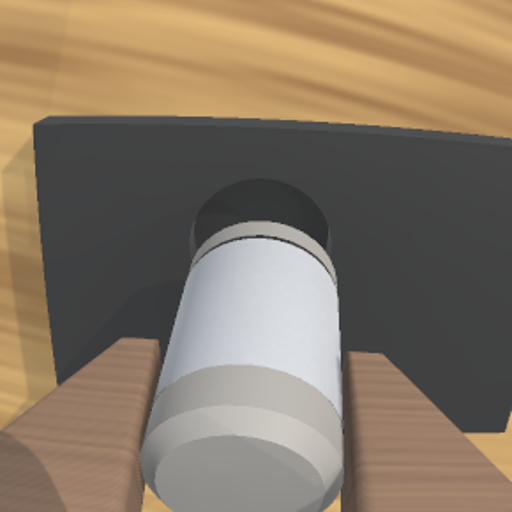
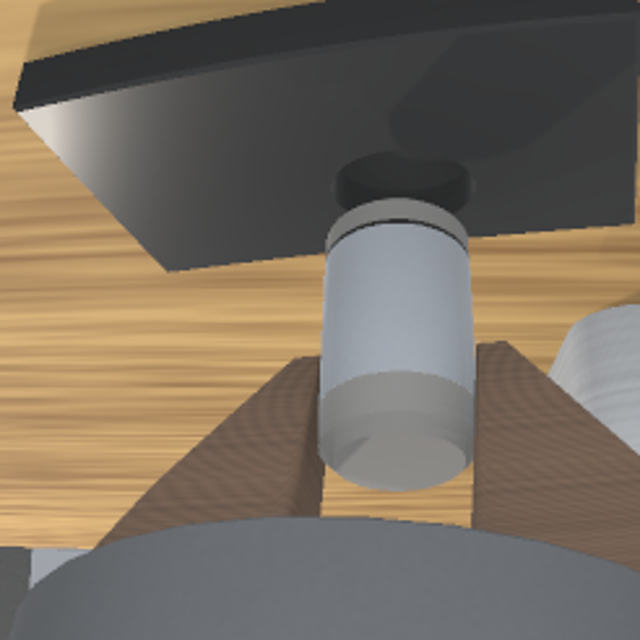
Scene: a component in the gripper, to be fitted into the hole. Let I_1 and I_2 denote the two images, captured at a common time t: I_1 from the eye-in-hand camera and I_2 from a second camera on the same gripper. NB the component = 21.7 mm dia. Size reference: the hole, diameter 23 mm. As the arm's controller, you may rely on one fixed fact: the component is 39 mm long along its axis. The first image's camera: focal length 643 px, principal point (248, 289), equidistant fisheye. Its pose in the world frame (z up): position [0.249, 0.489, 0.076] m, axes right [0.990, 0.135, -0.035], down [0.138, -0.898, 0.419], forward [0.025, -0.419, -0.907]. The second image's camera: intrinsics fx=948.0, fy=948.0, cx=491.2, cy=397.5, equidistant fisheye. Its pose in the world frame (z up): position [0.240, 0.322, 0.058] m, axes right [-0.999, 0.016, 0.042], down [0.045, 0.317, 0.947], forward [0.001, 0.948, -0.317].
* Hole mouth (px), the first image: (260, 247)
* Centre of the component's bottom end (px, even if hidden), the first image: (263, 278)
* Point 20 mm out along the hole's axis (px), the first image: (257, 301)
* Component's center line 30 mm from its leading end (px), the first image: (246, 428)
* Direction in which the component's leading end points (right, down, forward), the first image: [0.08, -0.58, 0.81]
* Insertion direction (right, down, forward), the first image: [0.04, -0.42, 0.91]
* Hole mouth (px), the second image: (403, 189)
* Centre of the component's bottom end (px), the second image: (397, 236)
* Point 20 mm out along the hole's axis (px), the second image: (403, 303)
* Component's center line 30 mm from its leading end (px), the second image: (398, 405)
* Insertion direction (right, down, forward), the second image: [-0.04, -0.95, 0.32]
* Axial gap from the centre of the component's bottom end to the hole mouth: 9.2 mm
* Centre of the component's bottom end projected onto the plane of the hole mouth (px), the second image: (397, 185)
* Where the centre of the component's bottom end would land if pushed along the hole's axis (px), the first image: (264, 255)
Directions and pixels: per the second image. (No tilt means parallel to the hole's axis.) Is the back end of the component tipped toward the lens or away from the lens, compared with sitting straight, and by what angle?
Toward the lens, 11°
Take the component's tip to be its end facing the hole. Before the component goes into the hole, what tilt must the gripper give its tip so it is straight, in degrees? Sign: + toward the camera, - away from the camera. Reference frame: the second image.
+11°
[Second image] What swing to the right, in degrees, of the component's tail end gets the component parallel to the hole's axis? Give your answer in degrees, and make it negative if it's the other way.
0
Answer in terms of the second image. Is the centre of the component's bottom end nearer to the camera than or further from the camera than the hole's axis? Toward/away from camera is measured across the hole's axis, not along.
Nearer
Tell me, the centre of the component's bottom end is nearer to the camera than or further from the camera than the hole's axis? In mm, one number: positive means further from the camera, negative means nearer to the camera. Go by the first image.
1.4
